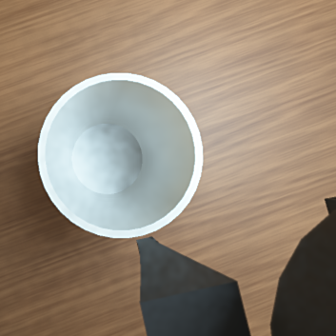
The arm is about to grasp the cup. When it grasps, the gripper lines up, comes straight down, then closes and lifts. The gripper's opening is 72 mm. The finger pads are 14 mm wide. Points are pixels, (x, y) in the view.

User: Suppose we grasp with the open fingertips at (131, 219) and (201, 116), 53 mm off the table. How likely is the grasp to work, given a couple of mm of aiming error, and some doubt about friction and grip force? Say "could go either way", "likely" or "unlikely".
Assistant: unlikely
